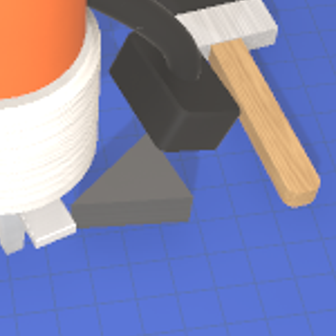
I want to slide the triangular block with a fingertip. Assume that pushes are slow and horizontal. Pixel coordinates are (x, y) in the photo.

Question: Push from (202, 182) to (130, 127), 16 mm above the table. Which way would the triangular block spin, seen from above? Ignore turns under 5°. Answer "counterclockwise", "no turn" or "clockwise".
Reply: counterclockwise
